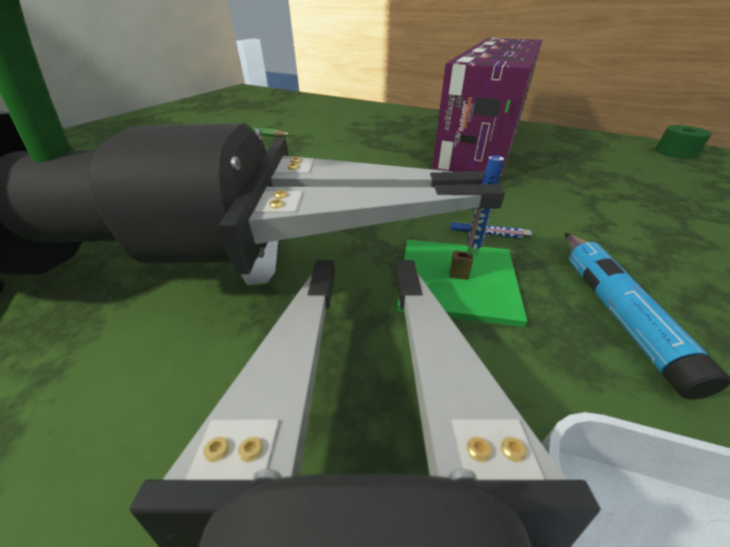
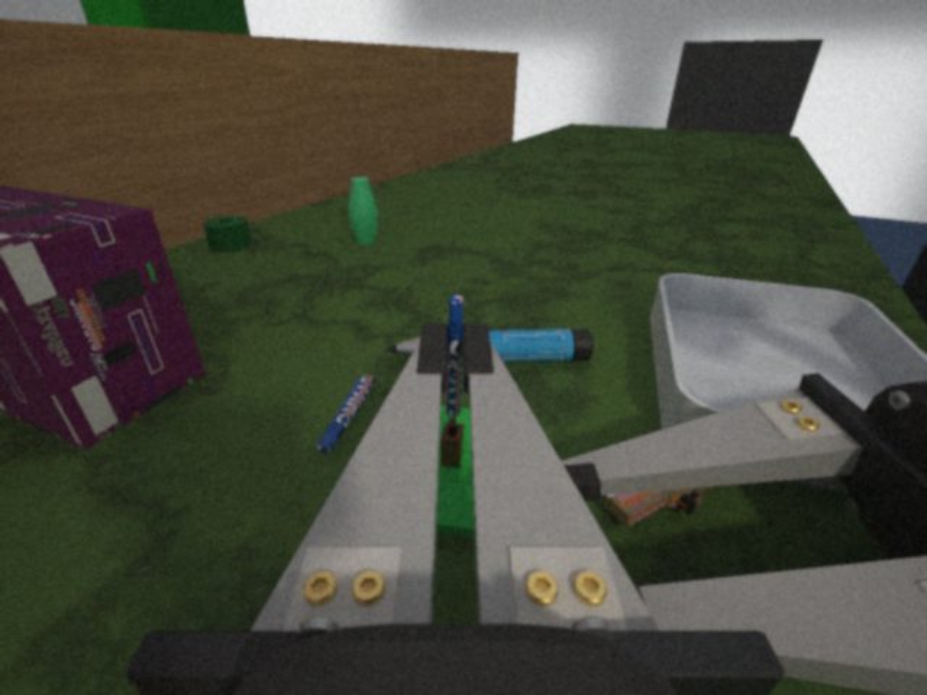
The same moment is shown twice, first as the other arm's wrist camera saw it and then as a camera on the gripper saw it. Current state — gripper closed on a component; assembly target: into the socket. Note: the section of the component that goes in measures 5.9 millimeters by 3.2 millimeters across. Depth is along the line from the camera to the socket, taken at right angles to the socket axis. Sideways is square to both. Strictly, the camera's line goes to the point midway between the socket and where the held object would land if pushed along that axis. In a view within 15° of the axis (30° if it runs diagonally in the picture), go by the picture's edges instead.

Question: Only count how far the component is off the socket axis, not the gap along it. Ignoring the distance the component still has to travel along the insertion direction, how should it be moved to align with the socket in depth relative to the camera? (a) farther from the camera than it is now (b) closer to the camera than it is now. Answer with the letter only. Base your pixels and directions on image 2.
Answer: b
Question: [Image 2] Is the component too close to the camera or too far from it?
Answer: Too far
